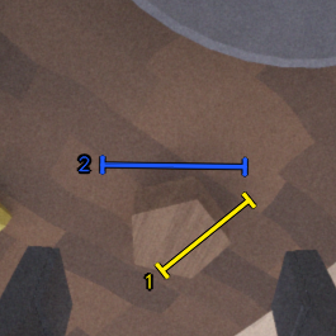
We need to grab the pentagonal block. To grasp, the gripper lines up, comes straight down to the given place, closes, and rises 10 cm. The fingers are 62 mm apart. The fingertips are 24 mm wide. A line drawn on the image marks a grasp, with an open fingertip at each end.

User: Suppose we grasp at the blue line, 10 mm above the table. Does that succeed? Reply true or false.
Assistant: false
